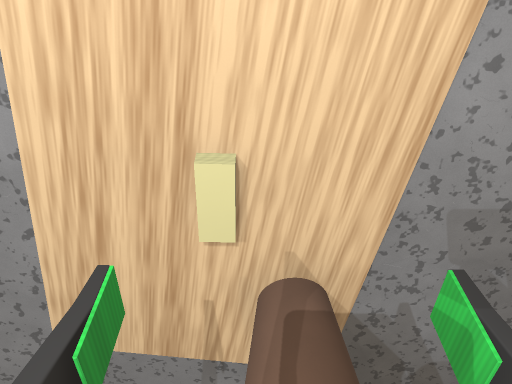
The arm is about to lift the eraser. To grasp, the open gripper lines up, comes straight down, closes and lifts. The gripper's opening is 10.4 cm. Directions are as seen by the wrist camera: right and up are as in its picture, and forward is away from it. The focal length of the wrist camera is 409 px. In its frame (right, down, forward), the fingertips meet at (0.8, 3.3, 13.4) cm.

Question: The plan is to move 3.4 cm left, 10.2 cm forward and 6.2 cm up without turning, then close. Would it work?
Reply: No.
